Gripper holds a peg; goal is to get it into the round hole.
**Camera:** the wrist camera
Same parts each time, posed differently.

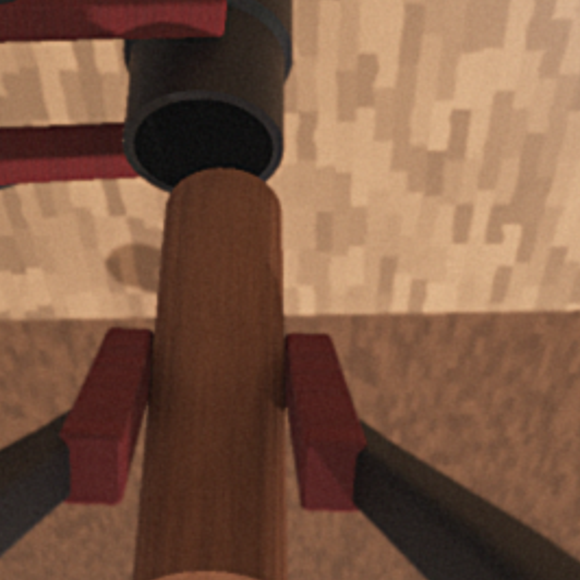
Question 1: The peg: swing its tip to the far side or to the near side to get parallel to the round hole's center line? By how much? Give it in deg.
near side, 10.6°
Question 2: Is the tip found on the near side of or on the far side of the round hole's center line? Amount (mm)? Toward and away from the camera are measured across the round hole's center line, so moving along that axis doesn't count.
far side, 6.0 mm
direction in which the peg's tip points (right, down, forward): [0.02, -0.79, 0.61]

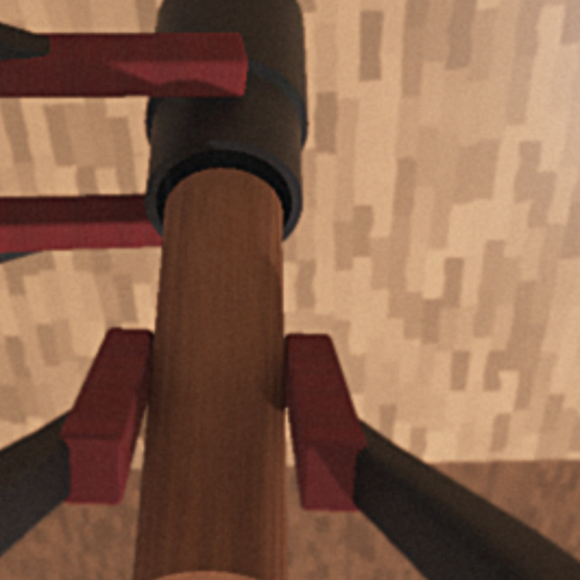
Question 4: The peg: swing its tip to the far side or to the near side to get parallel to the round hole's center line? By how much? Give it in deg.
0.0°
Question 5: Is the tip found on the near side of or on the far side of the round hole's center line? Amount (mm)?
0.0 mm
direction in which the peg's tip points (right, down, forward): [0.02, -0.79, 0.61]

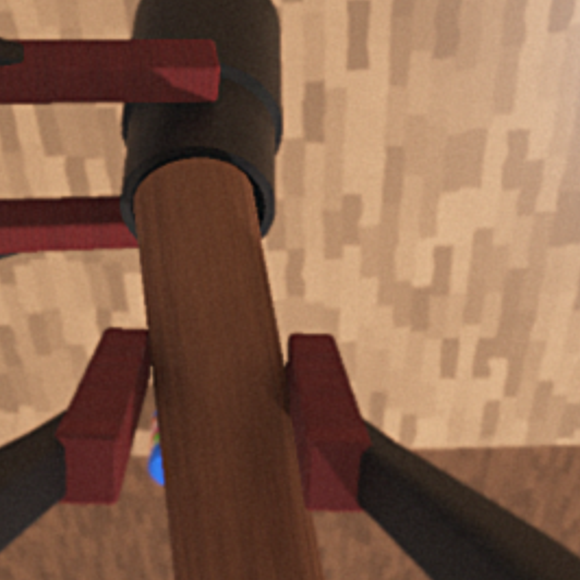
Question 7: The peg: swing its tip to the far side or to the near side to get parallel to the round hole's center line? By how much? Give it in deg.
far side, 5.9°
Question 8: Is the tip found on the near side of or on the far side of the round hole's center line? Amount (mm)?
near side, 5.6 mm
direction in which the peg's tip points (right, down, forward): [-0.13, -0.86, 0.50]

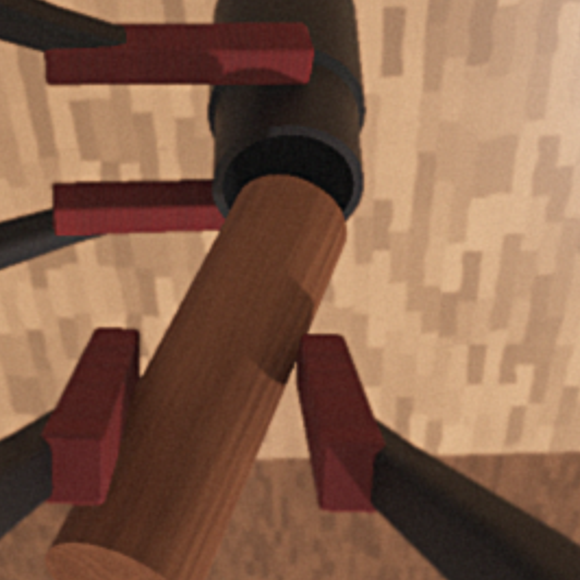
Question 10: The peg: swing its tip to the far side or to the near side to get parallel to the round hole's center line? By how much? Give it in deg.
near side, 2.0°
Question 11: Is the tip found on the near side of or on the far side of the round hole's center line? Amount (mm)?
near side, 2.6 mm
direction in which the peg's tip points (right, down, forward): [0.34, -0.74, 0.58]

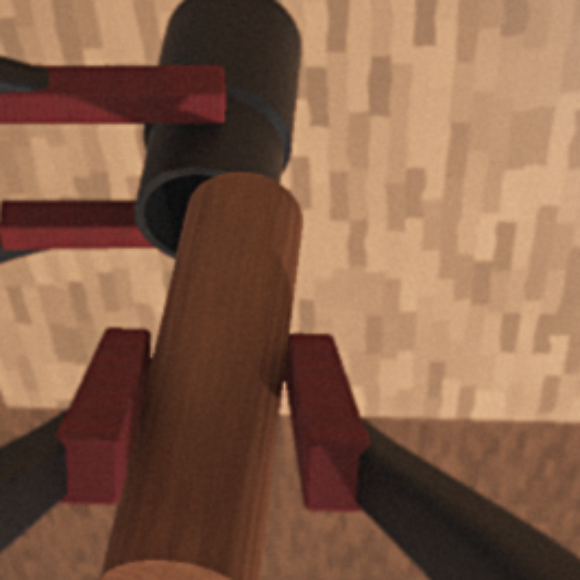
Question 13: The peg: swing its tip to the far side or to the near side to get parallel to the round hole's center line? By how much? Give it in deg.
near side, 5.6°
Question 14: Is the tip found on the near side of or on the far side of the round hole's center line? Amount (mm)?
near side, 15.2 mm
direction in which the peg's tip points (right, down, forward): [0.13, -0.77, 0.63]

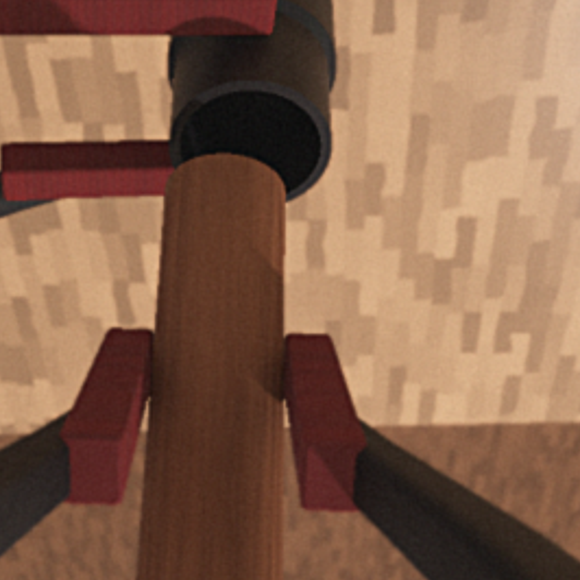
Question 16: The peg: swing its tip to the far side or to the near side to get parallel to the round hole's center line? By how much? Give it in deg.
far side, 8.5°
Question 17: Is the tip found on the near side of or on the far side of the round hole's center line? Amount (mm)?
far side, 3.9 mm
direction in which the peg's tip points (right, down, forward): [0.03, -0.89, 0.46]

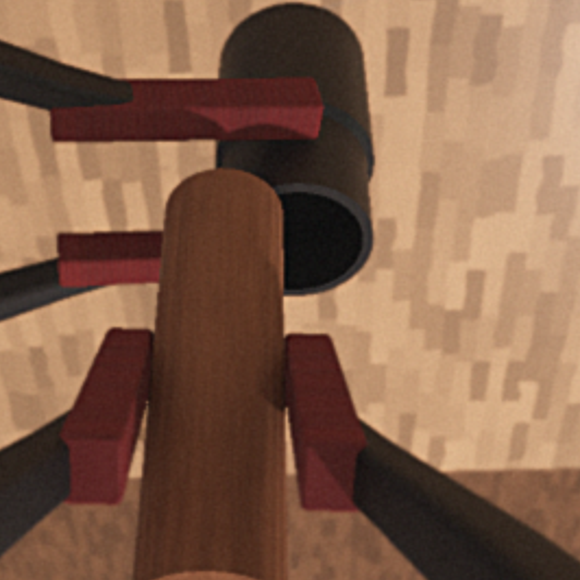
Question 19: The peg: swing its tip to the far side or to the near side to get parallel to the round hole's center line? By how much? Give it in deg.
0.0°
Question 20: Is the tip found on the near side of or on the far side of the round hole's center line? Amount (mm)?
near side, 7.5 mm
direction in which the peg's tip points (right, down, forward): [0.02, -0.79, 0.61]

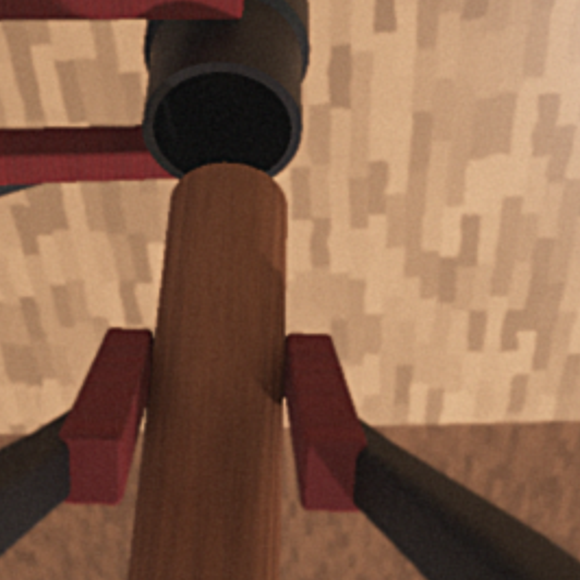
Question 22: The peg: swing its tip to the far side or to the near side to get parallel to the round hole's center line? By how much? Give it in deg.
far side, 2.1°
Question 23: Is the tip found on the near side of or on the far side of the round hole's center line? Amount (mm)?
far side, 6.8 mm
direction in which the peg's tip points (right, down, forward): [0.05, -0.83, 0.56]
